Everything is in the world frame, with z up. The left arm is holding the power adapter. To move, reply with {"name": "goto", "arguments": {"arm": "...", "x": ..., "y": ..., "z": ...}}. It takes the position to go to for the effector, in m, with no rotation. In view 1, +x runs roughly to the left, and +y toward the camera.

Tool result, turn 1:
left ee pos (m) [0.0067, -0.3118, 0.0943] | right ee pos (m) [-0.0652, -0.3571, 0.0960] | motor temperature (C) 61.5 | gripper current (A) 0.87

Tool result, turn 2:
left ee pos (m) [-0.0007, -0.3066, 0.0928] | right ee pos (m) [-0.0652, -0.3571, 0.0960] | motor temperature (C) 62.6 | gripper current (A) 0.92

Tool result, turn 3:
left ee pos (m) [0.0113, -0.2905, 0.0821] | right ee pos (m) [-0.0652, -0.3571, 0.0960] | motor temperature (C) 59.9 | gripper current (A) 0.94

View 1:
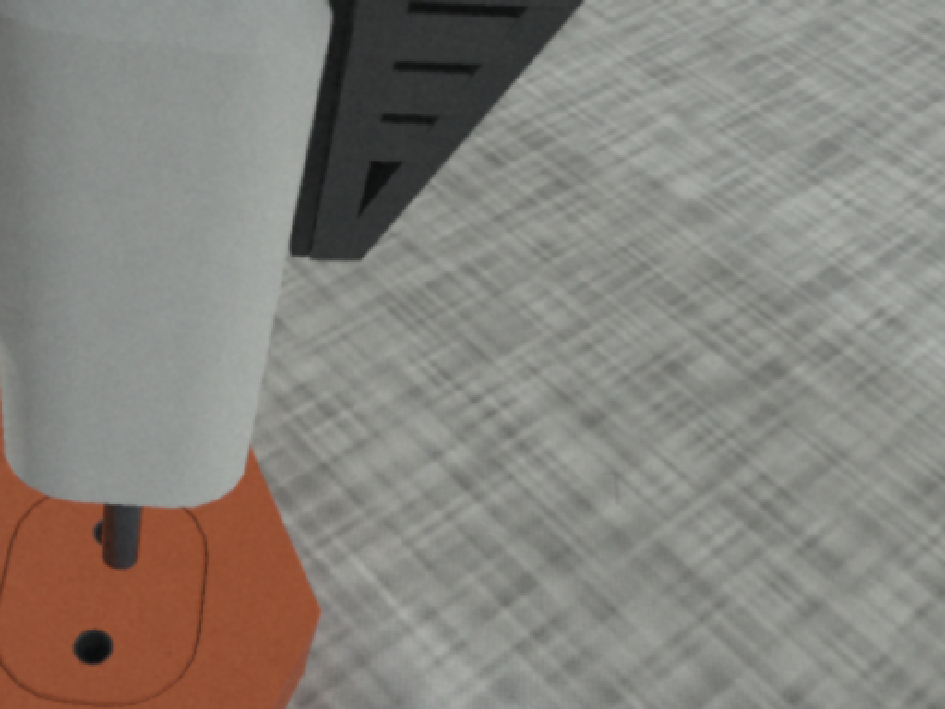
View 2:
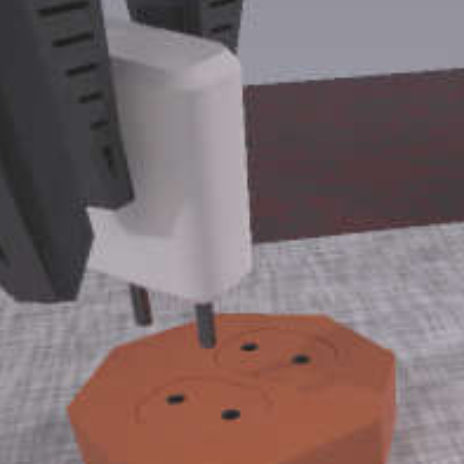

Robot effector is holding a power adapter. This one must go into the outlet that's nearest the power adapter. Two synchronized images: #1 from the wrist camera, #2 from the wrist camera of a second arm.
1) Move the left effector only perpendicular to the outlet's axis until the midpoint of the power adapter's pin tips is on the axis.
{"name": "goto", "arguments": {"arm": "left", "x": 0.0150, "y": -0.2916, "z": 0.0821}}
